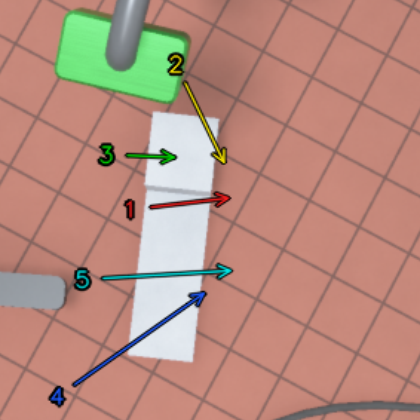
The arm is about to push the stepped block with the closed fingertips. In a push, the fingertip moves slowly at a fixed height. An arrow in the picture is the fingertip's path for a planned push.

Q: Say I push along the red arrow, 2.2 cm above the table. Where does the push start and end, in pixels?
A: From (150, 207) to (228, 198)

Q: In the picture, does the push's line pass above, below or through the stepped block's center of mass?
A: Through it

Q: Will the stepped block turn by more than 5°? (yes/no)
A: no
